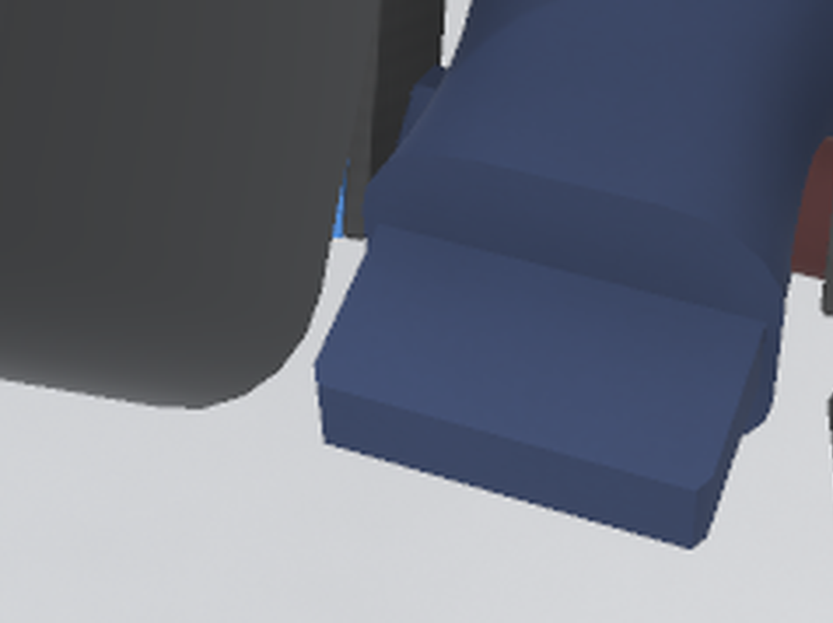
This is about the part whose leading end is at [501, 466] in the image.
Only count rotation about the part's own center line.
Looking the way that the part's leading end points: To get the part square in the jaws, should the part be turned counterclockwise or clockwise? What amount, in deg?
7° clockwise

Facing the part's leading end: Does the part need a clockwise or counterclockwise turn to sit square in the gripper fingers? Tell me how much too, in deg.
7° counterclockwise

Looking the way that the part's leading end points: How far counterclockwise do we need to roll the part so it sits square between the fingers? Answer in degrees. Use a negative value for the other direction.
-7

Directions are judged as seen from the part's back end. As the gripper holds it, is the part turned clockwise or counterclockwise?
Counterclockwise

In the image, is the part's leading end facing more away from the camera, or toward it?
Toward
